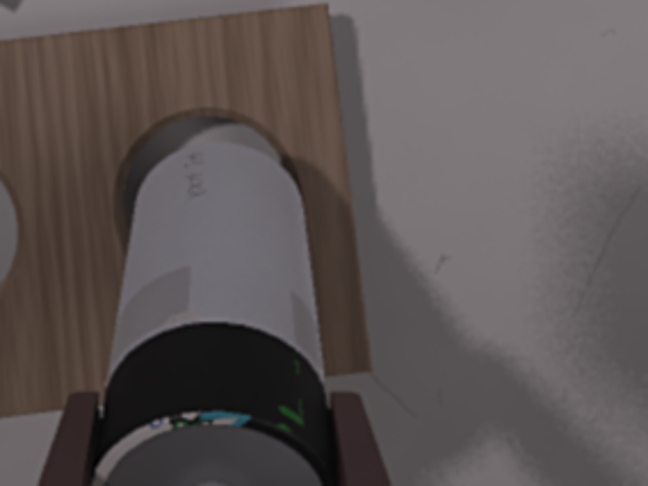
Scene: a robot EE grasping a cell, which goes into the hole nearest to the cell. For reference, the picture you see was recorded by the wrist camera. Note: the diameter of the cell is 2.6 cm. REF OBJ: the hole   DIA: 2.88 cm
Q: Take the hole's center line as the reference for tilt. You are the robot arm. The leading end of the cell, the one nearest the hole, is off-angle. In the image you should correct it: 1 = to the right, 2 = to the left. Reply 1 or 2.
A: 2
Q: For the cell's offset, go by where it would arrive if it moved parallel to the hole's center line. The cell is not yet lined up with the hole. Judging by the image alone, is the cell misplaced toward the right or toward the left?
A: Toward the right
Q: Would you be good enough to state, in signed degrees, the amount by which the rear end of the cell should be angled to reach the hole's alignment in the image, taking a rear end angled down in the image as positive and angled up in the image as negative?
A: -23°
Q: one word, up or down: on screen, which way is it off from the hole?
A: up
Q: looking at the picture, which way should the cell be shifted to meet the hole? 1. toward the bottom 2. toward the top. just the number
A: 1
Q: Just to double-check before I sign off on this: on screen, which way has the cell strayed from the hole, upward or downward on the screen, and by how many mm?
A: Upward, 1 mm
